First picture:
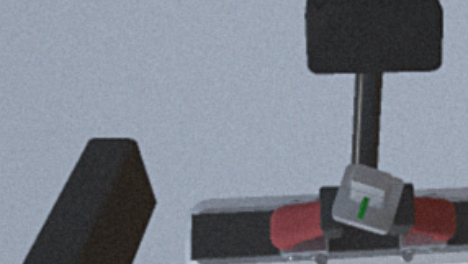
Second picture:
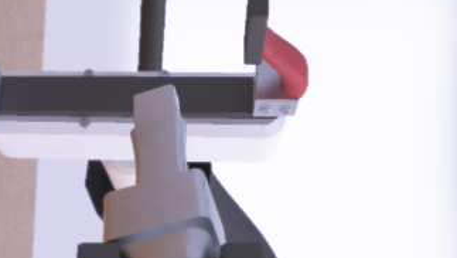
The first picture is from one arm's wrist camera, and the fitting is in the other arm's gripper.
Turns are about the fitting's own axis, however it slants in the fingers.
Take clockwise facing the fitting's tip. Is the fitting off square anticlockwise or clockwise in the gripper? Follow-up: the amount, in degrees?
19° clockwise
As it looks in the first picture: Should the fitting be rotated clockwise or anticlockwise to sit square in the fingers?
Anticlockwise
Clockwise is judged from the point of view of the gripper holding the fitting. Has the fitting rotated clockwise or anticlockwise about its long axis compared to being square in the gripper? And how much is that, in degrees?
19° anticlockwise
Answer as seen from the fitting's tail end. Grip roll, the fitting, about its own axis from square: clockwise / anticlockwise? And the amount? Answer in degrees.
19° anticlockwise
